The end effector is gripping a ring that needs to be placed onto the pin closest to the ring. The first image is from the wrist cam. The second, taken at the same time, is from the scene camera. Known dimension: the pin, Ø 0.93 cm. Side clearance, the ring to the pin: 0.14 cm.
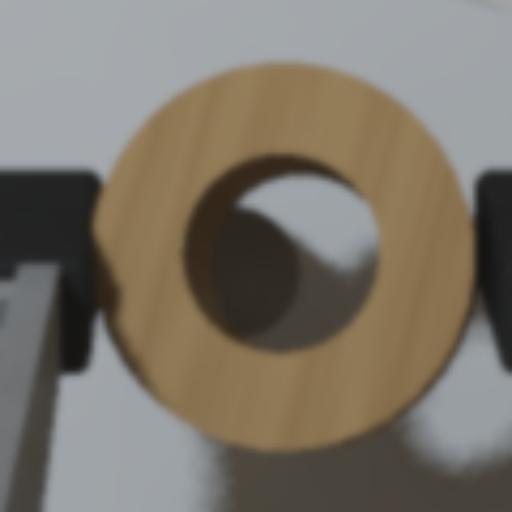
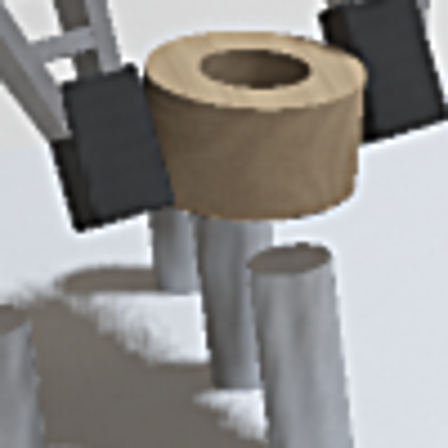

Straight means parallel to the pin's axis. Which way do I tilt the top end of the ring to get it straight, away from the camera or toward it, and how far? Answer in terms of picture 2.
Away from the camera, 2 degrees
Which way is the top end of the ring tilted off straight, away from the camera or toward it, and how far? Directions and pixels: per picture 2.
Toward the camera, 2 degrees
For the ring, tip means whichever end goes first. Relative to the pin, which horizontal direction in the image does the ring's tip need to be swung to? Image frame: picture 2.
Right
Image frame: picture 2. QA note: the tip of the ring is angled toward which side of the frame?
Left
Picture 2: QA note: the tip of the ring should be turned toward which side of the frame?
Right
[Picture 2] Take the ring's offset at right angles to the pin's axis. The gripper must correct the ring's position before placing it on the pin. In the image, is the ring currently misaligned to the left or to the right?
To the left
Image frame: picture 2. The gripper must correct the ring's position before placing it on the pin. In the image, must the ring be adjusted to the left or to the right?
To the right
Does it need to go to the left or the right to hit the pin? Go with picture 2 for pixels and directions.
right
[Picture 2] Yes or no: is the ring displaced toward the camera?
Yes
